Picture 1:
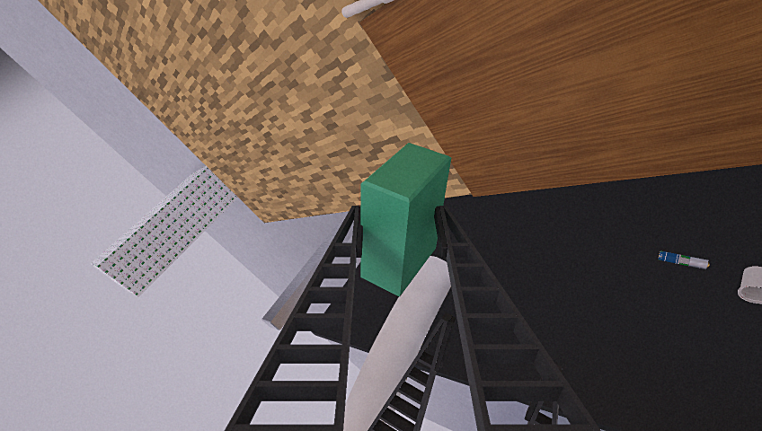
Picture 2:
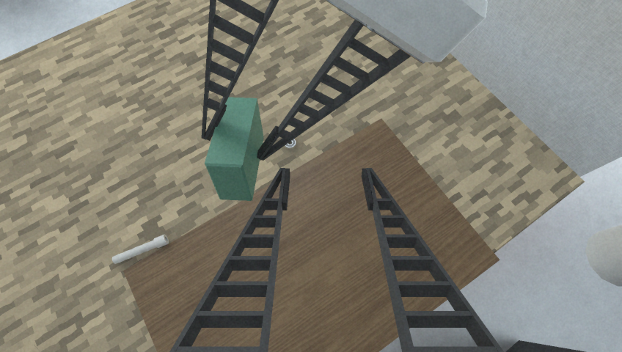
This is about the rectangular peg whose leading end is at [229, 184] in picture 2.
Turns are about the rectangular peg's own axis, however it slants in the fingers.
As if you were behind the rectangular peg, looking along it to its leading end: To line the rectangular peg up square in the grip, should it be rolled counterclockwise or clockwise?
counterclockwise
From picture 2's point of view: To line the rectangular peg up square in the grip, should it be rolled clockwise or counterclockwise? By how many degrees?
clockwise, 32°
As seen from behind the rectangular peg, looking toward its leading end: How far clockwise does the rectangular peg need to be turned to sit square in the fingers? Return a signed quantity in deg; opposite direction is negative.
-32
